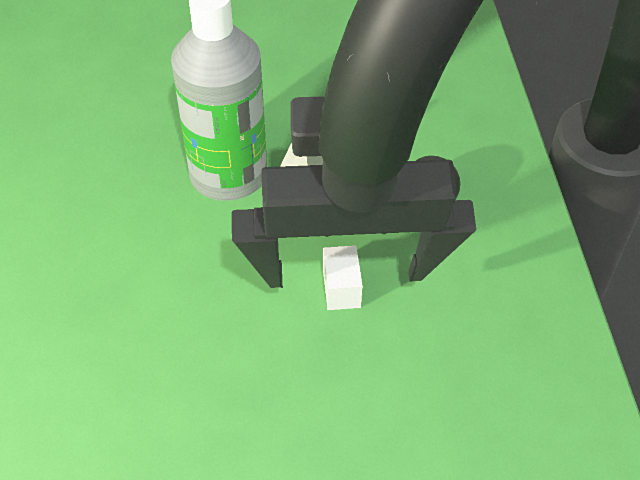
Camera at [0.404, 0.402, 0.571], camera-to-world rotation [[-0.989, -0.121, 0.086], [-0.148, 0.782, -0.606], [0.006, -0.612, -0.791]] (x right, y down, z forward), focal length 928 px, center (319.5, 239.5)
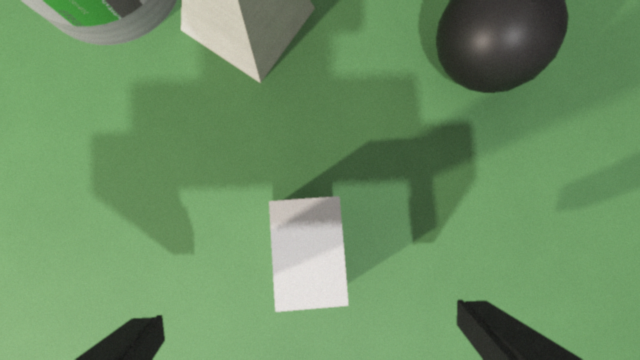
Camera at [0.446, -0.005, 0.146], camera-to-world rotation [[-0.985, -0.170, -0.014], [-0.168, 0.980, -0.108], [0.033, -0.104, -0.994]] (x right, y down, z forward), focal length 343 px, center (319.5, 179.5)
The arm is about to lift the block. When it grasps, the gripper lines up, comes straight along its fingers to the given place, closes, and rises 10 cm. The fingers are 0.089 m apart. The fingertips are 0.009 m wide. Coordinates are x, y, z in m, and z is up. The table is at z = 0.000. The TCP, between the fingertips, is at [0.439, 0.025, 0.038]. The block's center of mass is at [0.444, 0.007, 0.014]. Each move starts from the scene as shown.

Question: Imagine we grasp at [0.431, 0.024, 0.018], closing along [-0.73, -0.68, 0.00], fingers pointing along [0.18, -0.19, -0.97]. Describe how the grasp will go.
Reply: It slips out as the fingers close.

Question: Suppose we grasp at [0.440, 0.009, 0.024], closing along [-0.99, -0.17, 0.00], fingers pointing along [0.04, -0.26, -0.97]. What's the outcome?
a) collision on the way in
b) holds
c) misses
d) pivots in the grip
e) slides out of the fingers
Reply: b

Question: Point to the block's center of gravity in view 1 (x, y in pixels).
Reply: [342, 277]

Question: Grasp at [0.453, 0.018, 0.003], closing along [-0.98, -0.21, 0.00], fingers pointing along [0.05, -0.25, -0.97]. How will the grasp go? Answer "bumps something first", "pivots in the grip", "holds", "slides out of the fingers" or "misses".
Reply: holds

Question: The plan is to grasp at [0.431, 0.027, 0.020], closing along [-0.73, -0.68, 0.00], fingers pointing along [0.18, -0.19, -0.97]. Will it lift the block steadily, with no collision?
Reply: No

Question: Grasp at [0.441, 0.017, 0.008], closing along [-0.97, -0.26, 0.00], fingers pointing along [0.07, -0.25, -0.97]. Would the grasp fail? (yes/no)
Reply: no

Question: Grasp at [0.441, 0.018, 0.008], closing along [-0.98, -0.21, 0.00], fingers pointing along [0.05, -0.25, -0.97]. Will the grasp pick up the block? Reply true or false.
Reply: true

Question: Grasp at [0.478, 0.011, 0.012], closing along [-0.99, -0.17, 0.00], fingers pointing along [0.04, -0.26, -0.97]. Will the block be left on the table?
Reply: Yes.

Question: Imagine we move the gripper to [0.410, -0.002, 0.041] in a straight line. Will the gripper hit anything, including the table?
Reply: No.

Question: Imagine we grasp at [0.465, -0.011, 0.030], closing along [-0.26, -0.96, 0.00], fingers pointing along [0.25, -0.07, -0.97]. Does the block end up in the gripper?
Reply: No.

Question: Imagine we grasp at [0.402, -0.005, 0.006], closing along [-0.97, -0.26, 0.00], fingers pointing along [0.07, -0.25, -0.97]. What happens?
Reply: A finger hits the block on the way in.

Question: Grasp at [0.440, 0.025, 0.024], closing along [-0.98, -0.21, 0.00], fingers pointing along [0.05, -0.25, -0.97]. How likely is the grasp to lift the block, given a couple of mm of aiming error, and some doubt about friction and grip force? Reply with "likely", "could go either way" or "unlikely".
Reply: likely

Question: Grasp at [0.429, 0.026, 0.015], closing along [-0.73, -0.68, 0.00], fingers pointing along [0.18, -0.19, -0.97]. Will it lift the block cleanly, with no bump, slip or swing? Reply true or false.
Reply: false
